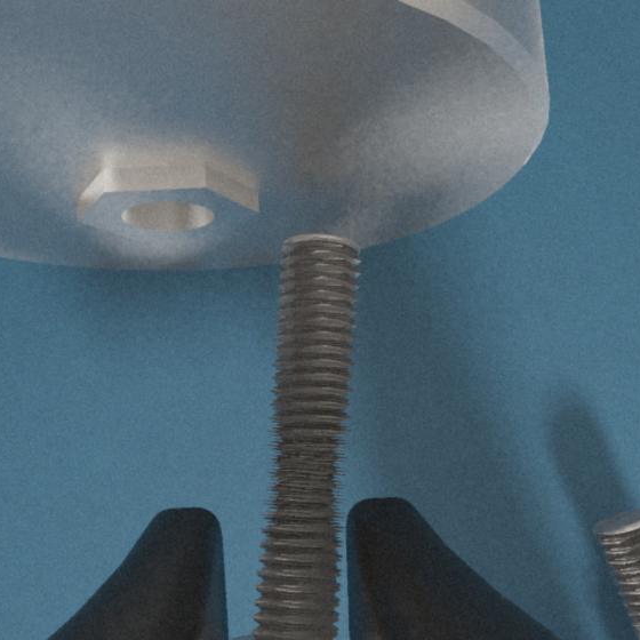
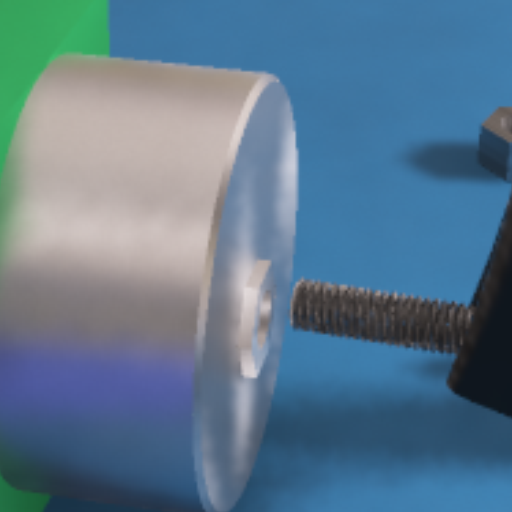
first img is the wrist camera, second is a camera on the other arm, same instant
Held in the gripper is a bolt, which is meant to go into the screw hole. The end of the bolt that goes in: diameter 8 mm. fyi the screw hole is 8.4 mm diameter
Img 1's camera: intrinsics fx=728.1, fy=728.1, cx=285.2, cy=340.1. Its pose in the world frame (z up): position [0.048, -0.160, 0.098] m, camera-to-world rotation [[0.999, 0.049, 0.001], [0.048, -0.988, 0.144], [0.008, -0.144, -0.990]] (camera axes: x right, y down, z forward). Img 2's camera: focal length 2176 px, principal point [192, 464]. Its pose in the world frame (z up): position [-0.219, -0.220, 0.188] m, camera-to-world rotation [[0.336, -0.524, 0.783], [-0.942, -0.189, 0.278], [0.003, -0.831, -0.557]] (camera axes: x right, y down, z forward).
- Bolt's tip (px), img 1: [321, 245]
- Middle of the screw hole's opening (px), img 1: [168, 217]
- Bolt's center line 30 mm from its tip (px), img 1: [300, 560]
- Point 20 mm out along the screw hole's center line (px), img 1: [174, 436]
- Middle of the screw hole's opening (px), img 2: [264, 319]
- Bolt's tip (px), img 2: [297, 303]
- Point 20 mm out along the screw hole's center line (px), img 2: [403, 337]
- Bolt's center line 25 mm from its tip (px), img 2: [461, 329]
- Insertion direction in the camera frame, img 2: [-0.97, -0.14, 0.20]
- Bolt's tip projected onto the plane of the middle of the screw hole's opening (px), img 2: [284, 302]
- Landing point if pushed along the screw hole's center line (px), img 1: [320, 226]
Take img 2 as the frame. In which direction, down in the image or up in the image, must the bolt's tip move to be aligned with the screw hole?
Down
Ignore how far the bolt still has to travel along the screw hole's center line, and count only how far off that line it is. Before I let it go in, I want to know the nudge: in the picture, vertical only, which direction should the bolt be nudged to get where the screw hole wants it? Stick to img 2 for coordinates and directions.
Down
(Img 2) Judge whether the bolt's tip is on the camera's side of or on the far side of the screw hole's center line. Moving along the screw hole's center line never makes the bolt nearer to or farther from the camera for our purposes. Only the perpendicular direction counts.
Far side
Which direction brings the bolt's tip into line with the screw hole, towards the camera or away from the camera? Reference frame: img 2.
Towards
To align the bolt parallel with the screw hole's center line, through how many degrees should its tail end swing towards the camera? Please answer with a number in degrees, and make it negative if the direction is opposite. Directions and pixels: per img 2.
-7
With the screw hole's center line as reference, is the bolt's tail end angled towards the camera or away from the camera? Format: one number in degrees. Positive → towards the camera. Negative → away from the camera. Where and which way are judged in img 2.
7
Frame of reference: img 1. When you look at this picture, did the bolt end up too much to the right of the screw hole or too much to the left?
right
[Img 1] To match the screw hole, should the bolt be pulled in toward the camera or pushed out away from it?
Pulled in
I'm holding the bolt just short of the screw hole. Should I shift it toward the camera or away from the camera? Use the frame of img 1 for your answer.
I should shift it toward the camera.
